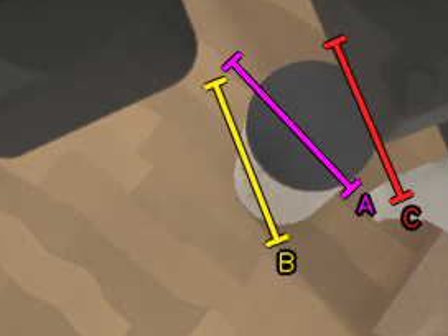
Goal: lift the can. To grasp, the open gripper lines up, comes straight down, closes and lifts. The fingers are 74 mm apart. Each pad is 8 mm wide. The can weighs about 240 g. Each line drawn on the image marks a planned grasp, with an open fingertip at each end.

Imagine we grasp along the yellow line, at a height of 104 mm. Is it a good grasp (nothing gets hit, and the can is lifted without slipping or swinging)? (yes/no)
no
